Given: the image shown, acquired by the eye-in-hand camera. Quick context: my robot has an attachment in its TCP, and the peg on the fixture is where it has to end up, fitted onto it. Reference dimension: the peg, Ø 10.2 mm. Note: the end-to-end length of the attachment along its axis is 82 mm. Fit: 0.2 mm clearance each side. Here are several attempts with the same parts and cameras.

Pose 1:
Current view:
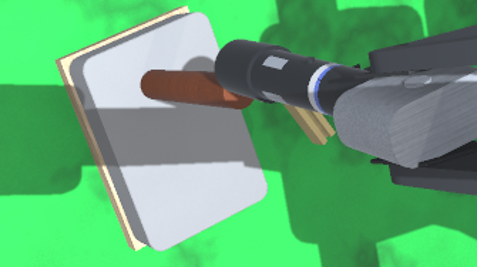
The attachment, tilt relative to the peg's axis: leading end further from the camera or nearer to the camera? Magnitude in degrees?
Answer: further, 1°
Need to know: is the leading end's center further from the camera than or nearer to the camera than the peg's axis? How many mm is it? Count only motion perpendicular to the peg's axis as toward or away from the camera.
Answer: nearer, 1.4 mm
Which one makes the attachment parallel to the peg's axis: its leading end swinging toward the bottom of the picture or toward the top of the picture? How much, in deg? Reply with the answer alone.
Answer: down, 6°

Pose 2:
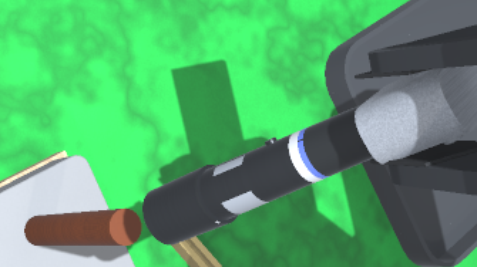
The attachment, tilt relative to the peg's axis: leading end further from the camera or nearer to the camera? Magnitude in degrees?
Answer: nearer, 14°
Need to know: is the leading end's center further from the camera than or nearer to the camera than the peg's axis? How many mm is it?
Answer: nearer, 0.6 mm
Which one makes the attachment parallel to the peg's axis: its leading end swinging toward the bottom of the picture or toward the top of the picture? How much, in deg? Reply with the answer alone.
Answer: up, 14°

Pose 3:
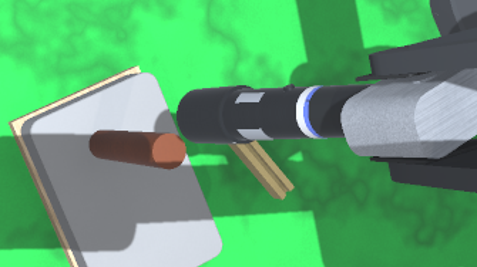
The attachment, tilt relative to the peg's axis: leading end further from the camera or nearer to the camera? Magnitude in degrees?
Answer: nearer, 10°
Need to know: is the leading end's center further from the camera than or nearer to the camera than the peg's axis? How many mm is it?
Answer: further, 3.2 mm
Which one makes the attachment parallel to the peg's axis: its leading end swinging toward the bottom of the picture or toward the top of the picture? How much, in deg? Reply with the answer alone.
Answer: up, 2°

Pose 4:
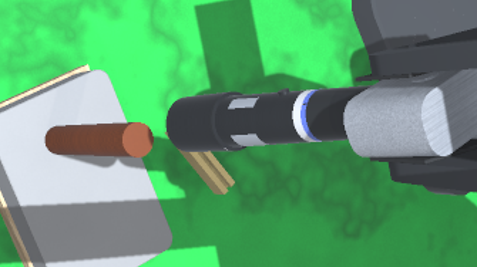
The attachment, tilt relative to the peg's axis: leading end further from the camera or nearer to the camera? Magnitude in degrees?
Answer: nearer, 6°
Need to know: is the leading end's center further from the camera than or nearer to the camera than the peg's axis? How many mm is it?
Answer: further, 3.4 mm
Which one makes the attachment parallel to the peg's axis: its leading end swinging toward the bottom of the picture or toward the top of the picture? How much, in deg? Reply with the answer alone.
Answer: up, 1°

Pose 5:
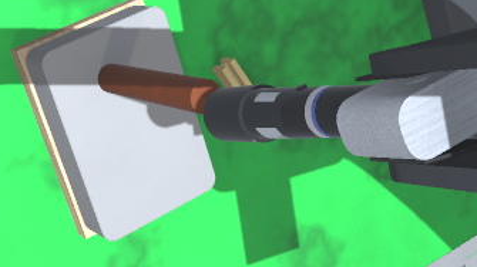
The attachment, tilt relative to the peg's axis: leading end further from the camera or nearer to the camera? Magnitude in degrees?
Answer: further, 7°
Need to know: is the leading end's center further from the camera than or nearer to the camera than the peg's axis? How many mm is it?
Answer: further, 1.8 mm
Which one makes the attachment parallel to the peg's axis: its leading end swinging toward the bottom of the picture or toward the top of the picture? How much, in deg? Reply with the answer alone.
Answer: up, 7°
